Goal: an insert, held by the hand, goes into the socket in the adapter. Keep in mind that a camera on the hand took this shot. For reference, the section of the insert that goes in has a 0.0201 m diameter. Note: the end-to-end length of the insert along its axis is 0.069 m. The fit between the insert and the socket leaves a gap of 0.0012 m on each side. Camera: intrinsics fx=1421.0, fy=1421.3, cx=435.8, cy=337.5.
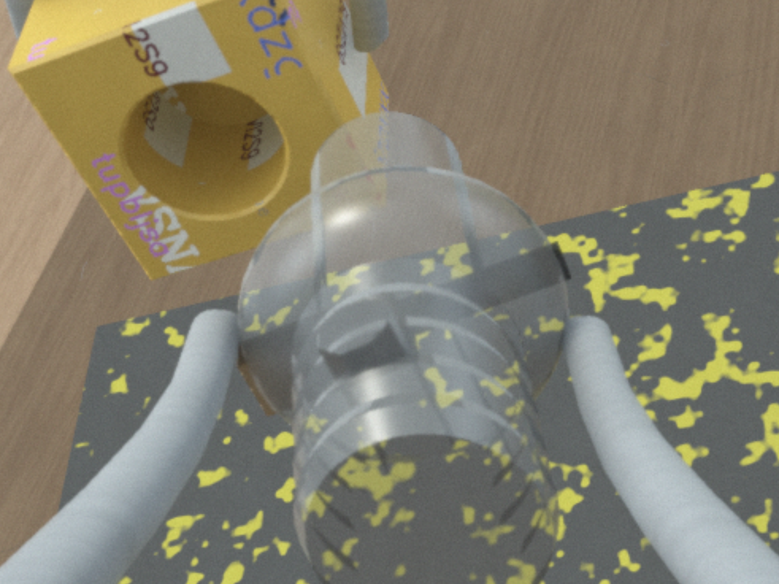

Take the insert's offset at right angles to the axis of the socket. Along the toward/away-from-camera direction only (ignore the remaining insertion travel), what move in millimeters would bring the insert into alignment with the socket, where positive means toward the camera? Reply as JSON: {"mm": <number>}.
{"mm": -7.4}
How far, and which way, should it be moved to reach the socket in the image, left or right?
24.8 mm left
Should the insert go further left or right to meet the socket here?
left
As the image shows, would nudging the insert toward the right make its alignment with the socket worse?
Yes
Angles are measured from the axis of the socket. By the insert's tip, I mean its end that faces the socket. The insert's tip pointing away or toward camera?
away
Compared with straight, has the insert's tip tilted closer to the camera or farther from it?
Farther from the camera.
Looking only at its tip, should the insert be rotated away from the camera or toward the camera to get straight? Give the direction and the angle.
Toward the camera, 7°
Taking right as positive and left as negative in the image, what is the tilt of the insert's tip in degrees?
-3°
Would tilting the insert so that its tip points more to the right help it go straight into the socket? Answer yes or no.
yes
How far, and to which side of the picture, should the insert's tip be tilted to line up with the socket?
3° to the right
